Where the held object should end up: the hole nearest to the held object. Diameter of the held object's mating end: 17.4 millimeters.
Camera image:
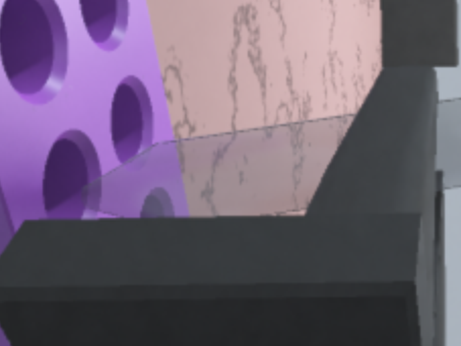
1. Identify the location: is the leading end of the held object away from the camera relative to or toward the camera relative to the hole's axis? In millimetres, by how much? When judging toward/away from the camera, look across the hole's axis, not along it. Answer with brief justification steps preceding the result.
Tip at (86, 197), hole at (74, 185)
Gap along the axis ≈ 1.6 mm
Pushed straight in, it lands at (78, 197)
Its miss has a component of 4.3 px away from the camera
Scale that way ≈ 2.67 px/mm
Offset = 4.3 / 2.67 = 1.6 mm
=> Away, 1.6 mm
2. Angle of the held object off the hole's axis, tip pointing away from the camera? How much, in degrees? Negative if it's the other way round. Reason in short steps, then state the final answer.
If it were straight, the held object would be seen about 63° from end-on
It's seen about 64° from end-on
Its tail end leans 64 - 63 = 1° away from the camera, so its tip points toward the camera
=> -1
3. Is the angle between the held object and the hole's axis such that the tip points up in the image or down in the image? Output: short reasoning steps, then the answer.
Tip at (86, 197)
50 mm back along its center line: (339, 160)
If it were straight, that would be at (341, 193)
The difference has a component of 33.0 px up in the image
At about 5.16 px/mm, that's 33.0 / 5.16 = 6.4 mm
Its tail end leans asin(6.4 / 50) = 7° that way, so its tip points down in the image
=> Down
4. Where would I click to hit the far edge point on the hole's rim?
(97, 185)
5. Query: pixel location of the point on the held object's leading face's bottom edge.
(87, 208)
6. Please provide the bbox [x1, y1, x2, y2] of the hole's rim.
[48, 138, 97, 232]
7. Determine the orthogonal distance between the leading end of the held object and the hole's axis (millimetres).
2.9 mm
